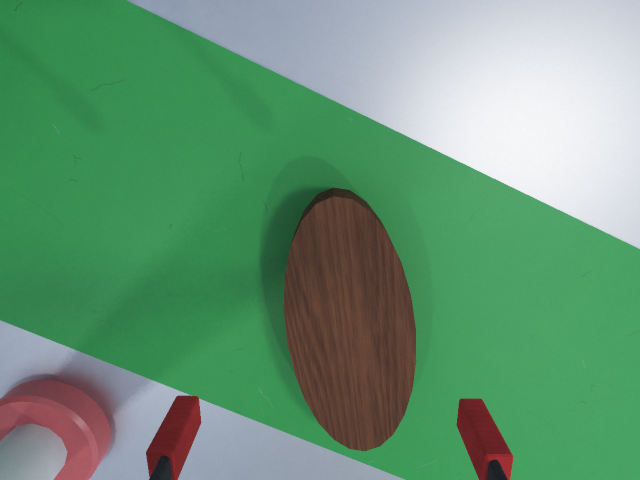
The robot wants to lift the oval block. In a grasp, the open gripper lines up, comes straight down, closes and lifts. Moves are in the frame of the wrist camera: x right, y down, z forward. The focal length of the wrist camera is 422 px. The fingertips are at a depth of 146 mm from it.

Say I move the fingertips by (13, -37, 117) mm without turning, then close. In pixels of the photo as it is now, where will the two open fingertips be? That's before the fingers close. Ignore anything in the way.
(274, 276) and (417, 276)

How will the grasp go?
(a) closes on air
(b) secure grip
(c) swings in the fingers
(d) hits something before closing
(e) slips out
b
